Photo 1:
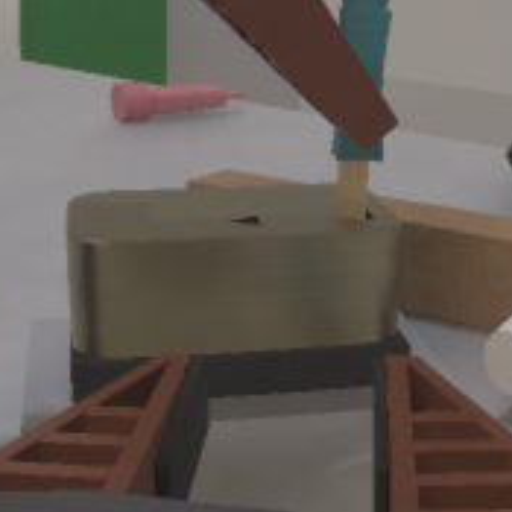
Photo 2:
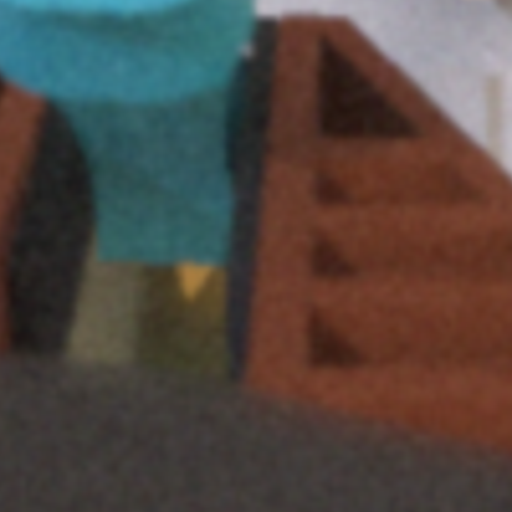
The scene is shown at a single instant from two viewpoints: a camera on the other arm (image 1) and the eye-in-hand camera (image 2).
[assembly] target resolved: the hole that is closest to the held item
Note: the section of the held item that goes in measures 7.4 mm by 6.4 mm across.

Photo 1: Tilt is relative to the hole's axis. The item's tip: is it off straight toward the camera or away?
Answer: Toward, by 1.9°.
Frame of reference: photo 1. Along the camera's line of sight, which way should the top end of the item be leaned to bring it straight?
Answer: Toward the camera
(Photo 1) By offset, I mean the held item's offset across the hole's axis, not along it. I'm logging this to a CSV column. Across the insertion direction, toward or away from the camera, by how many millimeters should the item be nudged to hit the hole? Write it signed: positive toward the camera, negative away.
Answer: -2
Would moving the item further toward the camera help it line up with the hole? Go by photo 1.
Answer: No
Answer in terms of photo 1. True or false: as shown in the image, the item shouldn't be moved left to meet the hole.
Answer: True
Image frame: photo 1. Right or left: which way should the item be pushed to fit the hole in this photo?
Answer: It should be pushed to the right.
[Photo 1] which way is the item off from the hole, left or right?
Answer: left
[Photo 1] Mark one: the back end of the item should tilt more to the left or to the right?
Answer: left
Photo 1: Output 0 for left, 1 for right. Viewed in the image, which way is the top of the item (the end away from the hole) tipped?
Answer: 1
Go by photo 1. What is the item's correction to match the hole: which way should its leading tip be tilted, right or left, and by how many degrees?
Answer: Right, 2.3 degrees
